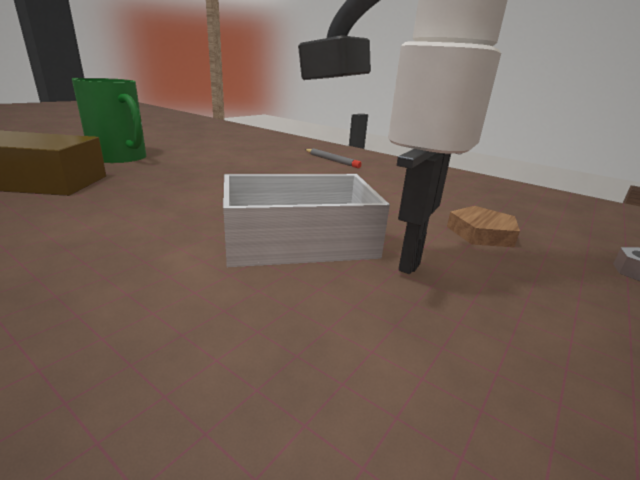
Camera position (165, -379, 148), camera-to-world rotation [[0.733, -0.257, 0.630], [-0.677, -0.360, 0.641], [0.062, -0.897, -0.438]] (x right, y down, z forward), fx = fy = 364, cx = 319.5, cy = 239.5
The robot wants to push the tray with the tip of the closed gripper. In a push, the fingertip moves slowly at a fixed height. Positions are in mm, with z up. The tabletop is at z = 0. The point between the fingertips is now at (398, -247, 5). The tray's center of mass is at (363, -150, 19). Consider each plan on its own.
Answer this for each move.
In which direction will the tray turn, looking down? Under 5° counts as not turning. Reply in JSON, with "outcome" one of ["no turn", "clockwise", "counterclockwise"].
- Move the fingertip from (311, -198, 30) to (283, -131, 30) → {"outcome": "clockwise"}
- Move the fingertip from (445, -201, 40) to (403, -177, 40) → {"outcome": "no turn"}
